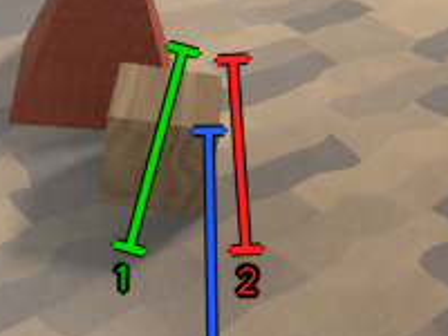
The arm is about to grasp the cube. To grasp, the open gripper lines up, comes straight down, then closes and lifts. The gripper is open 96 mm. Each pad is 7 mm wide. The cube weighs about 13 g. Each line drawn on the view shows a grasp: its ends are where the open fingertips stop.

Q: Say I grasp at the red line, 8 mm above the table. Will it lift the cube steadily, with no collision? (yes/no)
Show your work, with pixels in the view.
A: Open fingertips: (246, 249) and (232, 59)
Way in: clear.
Between the pads: nothing. They close 5 mm to the side of it.
Answer: no
